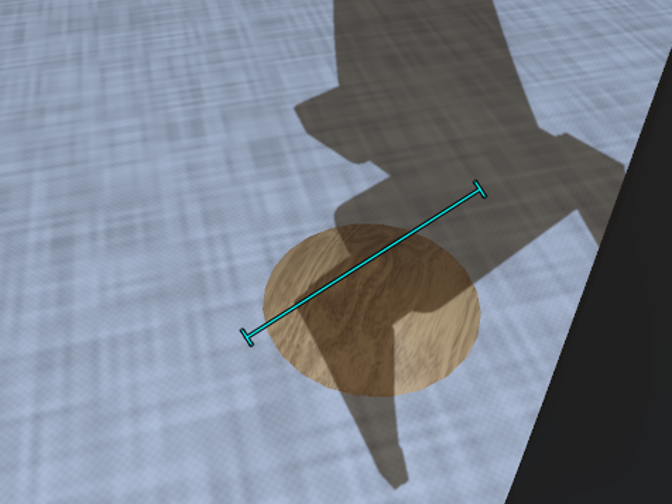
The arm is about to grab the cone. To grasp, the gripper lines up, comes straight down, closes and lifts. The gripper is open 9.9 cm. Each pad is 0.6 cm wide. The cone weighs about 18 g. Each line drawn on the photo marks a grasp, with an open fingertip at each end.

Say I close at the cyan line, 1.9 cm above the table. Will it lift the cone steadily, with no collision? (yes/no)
no
